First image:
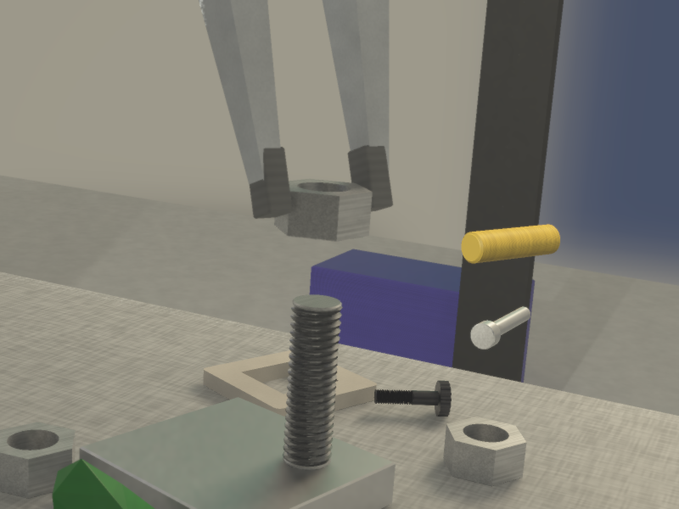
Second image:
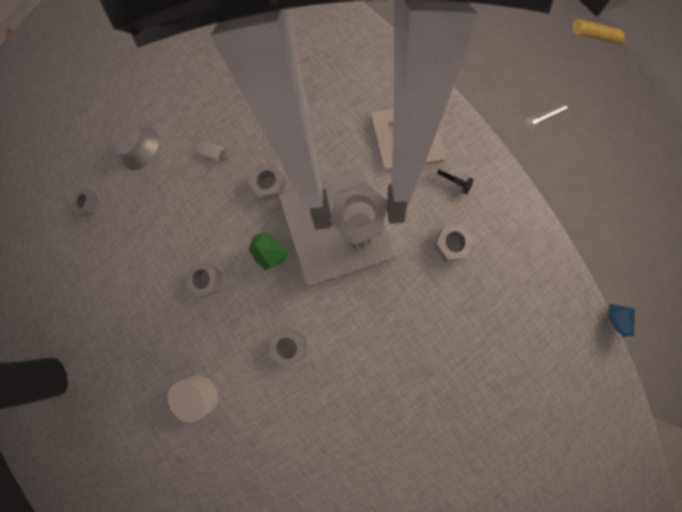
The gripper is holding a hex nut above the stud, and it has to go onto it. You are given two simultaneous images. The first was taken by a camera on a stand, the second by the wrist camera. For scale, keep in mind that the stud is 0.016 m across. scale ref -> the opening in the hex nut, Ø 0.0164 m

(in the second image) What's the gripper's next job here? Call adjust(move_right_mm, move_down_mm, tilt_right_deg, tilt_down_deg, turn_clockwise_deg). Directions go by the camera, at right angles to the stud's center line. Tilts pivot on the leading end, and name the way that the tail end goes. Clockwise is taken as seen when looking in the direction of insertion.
adjust(0.1, 0.1, 0, 0, 0)
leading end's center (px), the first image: (321, 231)
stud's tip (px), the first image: (317, 301)
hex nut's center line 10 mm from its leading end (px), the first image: (323, 198)
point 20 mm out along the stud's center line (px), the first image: (321, 238)
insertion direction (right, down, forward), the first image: [-0.07, 0.97, 0.22]
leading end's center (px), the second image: (359, 217)
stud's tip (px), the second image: (359, 225)
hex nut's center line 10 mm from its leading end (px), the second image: (359, 212)
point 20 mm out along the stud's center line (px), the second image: (359, 218)
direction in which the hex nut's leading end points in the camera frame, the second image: [0.06, 0.11, 0.99]
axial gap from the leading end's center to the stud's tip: 22 mm
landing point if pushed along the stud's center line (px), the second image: (359, 225)
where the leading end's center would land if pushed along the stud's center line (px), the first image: (316, 301)
